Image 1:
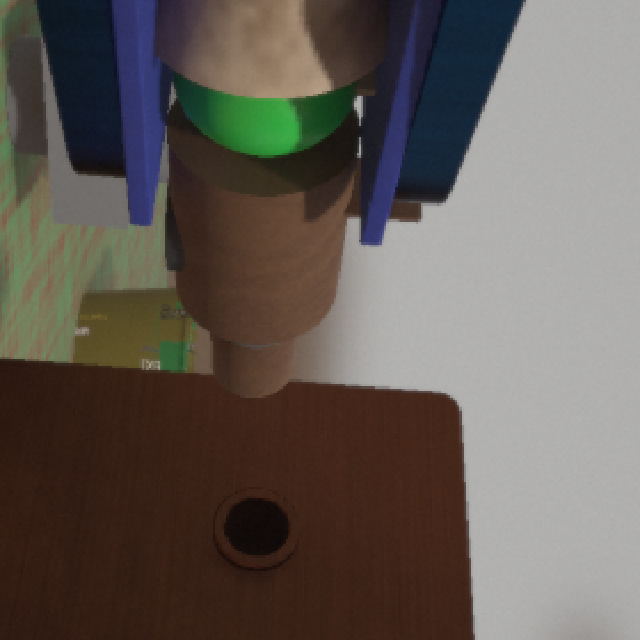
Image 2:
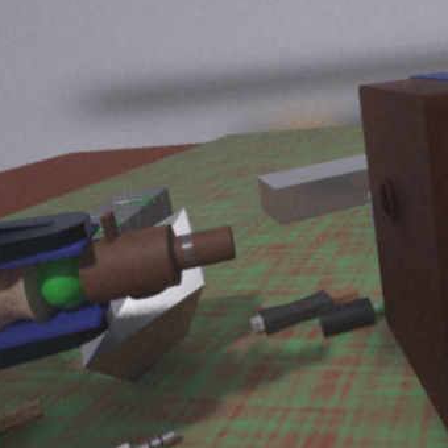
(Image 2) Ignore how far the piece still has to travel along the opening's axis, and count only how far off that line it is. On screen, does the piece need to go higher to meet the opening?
Yes
